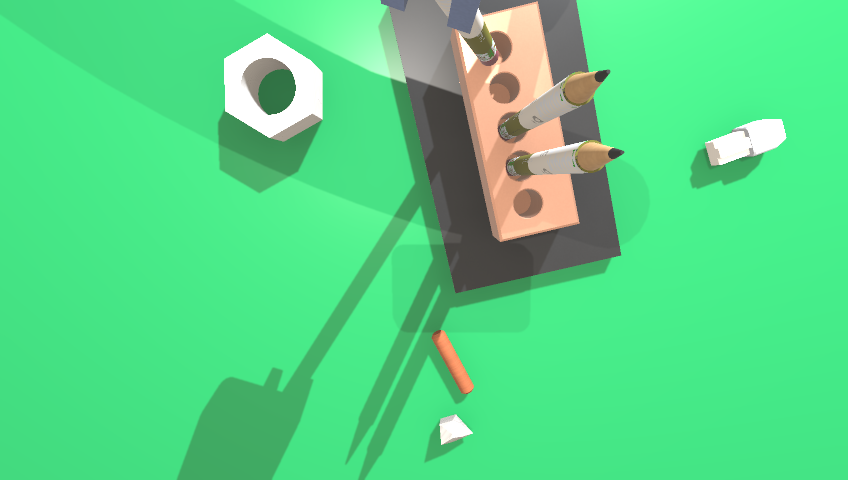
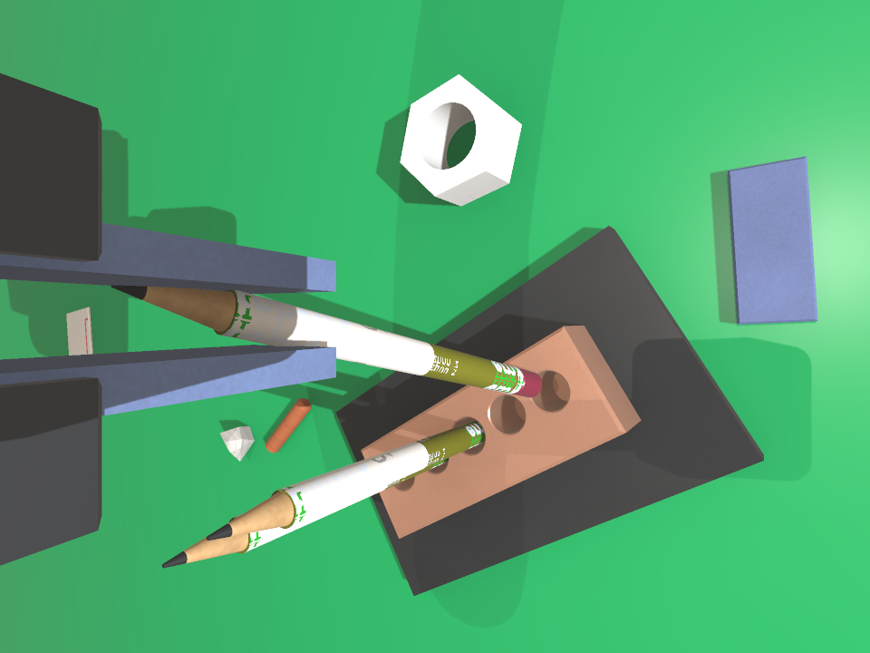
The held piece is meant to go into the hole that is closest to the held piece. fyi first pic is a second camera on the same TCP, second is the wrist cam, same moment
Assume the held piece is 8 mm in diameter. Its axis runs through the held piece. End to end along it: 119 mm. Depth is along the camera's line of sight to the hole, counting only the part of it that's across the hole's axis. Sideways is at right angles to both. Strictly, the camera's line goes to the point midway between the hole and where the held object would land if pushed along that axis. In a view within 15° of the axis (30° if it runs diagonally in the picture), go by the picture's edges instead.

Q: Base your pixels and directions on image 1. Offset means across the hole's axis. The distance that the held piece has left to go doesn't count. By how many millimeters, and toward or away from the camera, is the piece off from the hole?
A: 4.9 mm toward the camera.
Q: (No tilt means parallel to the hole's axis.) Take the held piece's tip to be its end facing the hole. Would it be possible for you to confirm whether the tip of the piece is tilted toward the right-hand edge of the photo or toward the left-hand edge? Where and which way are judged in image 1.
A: It is tilted toward the right-hand edge.
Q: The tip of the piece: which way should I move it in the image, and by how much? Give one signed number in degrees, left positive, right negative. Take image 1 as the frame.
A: 10°
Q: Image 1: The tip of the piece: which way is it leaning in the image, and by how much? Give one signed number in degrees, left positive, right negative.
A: -10°
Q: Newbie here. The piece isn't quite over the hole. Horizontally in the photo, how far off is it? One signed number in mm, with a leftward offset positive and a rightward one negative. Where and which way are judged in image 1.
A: +0.9 mm
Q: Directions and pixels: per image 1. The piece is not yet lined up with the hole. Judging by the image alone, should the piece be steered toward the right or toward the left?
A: Toward the right
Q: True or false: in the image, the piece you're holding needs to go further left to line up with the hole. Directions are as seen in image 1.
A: False
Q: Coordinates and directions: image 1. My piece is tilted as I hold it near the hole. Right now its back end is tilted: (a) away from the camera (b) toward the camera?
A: b
